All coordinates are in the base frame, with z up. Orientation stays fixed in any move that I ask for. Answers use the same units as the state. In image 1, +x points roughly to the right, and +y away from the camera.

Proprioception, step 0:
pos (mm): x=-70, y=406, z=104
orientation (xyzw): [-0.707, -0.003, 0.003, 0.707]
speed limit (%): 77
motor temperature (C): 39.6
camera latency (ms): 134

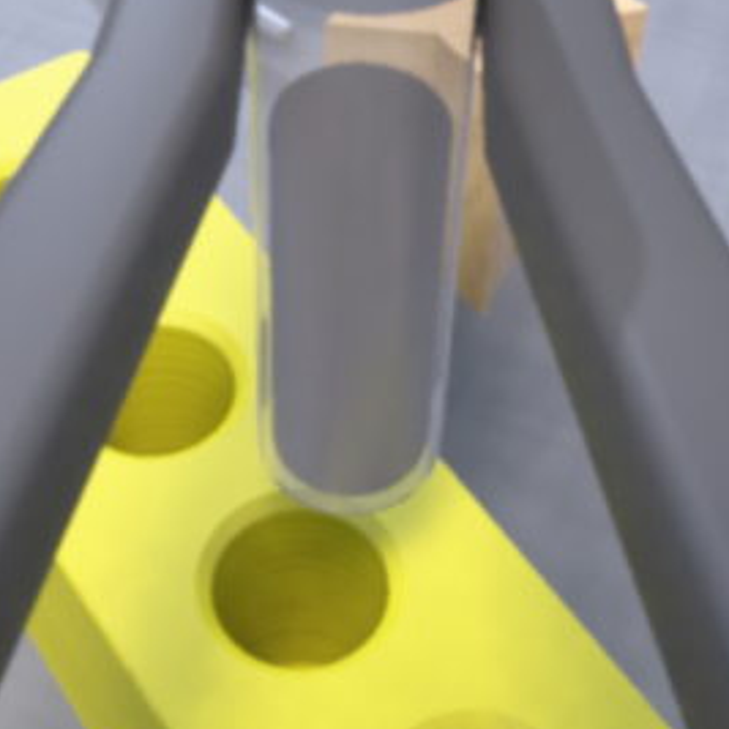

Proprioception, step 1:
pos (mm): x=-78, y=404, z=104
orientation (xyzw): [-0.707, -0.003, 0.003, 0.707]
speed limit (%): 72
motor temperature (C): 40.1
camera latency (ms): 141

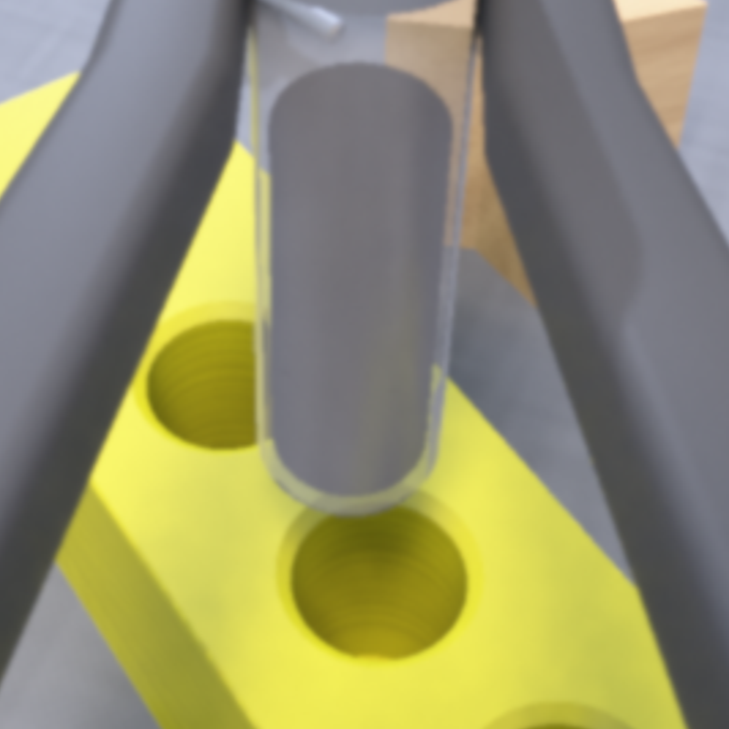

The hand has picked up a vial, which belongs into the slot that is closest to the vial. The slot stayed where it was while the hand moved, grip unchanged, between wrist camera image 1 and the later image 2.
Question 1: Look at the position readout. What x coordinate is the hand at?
-78
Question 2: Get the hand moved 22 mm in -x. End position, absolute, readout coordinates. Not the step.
x=-100, y=404, z=104
